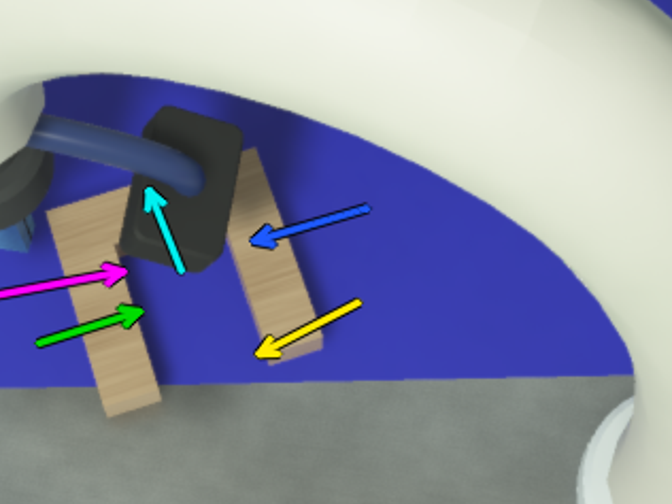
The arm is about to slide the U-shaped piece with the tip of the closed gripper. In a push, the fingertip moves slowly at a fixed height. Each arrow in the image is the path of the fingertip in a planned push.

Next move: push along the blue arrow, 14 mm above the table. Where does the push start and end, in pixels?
From (366, 208) to (254, 241)

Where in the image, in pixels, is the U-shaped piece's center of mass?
(178, 265)

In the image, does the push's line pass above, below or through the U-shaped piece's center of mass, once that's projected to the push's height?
Through it

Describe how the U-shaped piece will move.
It slides along with almost no turn.
